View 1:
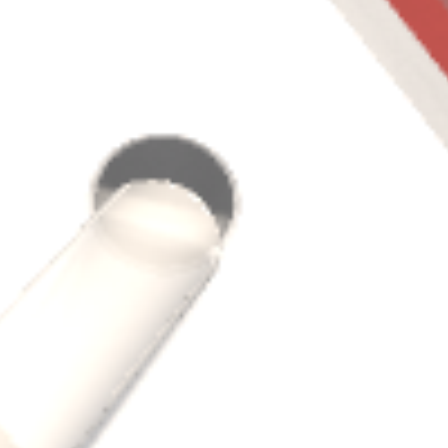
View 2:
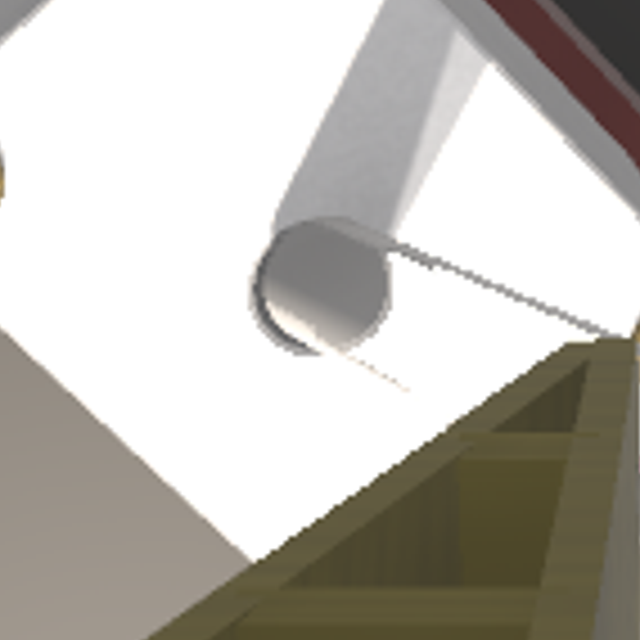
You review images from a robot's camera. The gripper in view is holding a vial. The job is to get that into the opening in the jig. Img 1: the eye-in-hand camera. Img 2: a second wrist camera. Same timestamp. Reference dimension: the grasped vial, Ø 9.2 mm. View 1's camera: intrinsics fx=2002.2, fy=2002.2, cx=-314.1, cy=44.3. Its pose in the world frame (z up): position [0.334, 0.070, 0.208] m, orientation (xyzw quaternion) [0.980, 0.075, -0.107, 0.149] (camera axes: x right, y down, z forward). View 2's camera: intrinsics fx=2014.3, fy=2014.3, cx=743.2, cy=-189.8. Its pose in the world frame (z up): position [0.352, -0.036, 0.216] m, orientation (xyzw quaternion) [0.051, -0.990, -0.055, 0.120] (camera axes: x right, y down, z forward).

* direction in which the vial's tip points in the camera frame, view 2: [-0.54, 0.01, 0.84]
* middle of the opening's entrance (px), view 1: [163, 204]
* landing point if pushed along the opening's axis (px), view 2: [318, 268]
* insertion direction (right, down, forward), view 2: [-0.23, -0.12, 0.97]
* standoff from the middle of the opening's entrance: 2 mm
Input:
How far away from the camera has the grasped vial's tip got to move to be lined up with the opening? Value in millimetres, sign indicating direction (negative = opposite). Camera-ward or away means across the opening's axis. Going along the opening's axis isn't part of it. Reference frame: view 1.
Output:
-2
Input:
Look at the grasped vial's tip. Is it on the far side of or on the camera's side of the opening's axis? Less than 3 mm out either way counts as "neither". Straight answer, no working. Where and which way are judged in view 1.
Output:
neither
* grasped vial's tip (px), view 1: [164, 232]
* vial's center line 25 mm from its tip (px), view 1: [22, 399]
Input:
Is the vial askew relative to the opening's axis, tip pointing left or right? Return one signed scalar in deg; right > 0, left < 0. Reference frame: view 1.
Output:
20
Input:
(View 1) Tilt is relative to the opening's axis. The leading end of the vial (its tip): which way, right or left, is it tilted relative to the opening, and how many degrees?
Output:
Right, 20°
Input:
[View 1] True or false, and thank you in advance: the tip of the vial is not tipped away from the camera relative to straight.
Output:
True
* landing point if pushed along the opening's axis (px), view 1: [164, 224]
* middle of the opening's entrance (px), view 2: [321, 288]
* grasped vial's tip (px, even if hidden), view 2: [319, 275]
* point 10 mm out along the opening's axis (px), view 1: [162, 256]
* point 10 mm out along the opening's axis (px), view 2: [325, 338]
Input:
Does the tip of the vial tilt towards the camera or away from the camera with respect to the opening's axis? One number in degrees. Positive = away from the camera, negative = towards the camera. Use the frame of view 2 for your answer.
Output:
6
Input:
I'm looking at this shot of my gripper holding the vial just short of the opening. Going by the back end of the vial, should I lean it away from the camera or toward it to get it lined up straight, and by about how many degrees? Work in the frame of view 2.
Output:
Away from the camera, 6°
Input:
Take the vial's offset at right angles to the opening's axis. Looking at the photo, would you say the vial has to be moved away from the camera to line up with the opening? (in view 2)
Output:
Yes
